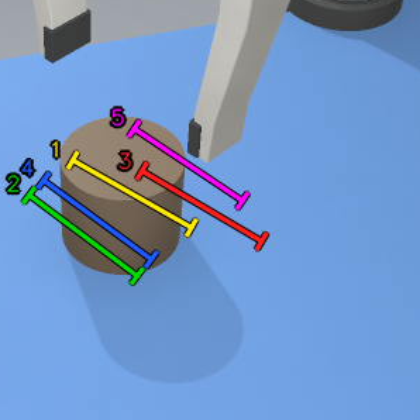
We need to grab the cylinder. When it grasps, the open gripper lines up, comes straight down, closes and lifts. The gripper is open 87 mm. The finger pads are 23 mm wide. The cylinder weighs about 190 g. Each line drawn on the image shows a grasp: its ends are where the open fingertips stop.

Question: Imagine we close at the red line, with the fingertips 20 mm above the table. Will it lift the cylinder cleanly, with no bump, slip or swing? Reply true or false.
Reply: false
